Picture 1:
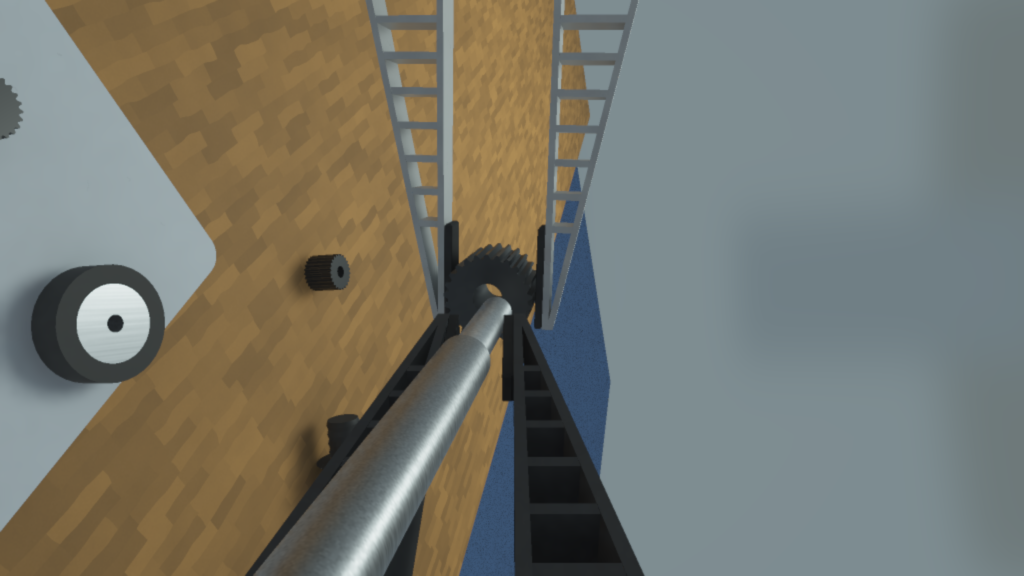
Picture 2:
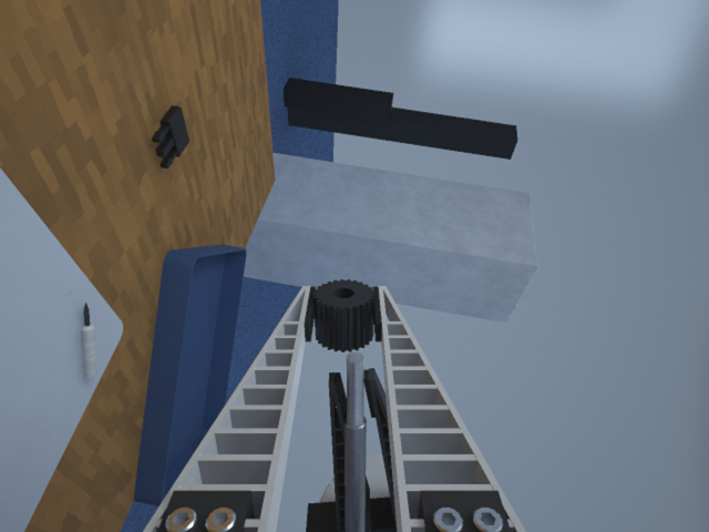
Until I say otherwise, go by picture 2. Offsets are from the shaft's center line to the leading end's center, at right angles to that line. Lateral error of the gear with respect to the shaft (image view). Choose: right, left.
Left
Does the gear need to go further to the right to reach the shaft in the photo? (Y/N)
Y
